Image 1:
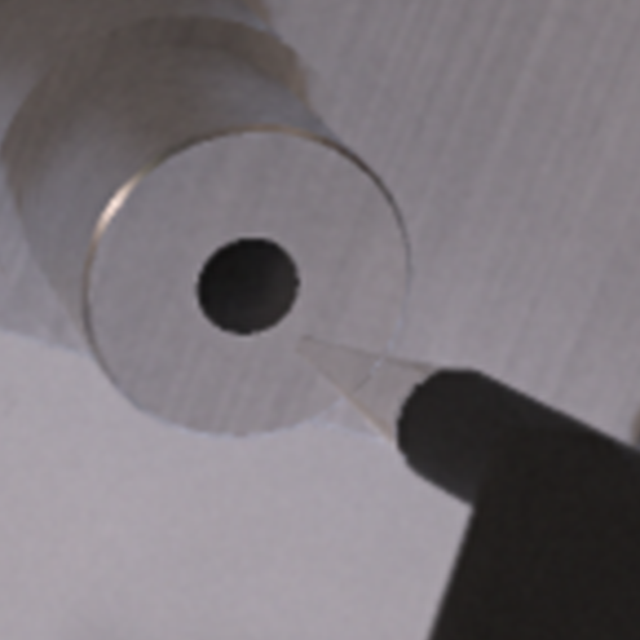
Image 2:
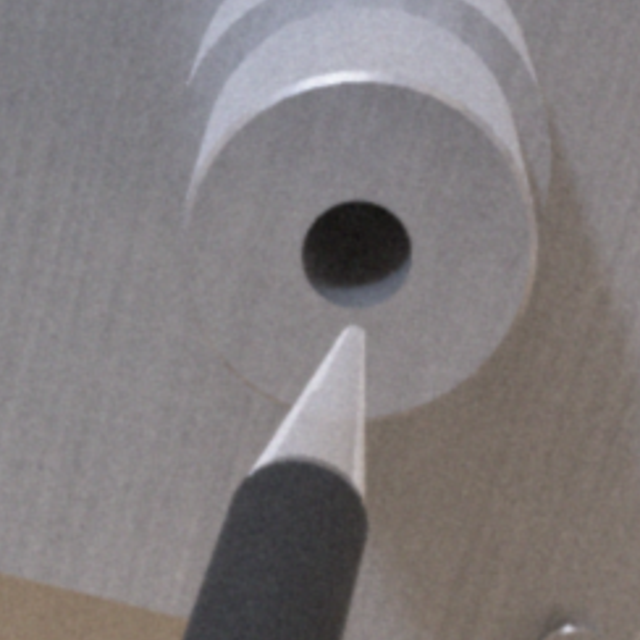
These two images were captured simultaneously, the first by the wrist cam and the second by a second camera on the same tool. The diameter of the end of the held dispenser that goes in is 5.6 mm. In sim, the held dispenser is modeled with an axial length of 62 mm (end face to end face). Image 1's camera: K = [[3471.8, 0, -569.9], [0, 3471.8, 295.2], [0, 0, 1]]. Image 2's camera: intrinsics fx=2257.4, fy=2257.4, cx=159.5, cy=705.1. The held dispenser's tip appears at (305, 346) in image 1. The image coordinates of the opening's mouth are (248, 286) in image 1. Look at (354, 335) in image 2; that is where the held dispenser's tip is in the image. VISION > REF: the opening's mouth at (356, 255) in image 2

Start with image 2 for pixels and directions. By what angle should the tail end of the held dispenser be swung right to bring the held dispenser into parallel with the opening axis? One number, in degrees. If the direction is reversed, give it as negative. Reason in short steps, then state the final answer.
Tip at (354, 335)
20 mm back along its center line: (294, 533)
If it were straight, that would be at (349, 484)
The difference has a component of 53.8 px left
At about 23.61 px/mm, that's 53.8 / 23.61 = 2.3 mm
Its tail end leans asin(2.3 / 20) = 7° that way, so its tip points right
Answer: 7
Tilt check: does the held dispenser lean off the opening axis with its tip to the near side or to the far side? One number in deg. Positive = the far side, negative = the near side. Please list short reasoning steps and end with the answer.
If it were straight, the held dispenser would be seen about 18° from end-on
It's seen about 26° from end-on
Its tail end leans 26 - 18 = 8° to the far side, so its tip points to the near side
Answer: -8
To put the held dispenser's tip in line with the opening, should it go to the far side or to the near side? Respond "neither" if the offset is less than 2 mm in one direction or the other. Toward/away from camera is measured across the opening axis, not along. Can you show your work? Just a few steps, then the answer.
Image 2: tip at (354, 335), opening at (356, 255)
Image 1: tip at (305, 346), opening at (248, 286)
Let g be the gap along the axis, d the offset away from image 2's camera, and s the offset to the right in image 2
s ≈ 0.0 mm
In image 2 it looks 3.9 mm out along the axis: 0.28 g + 0.96 d = 3.9
In image 1 it looks 4.5 mm out along the axis: 0.39 g - 0.67 d - 0.63 s = 4.5
Solving: g = 12.3 mm, d = 0.5 mm
Answer: neither
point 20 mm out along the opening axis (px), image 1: (341, 401)
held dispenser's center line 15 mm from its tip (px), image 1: (419, 408)
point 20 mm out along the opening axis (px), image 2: (353, 375)
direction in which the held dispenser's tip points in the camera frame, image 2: [0.20, -0.56, 0.81]
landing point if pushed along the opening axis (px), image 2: (356, 264)
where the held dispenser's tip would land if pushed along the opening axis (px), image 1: (249, 277)
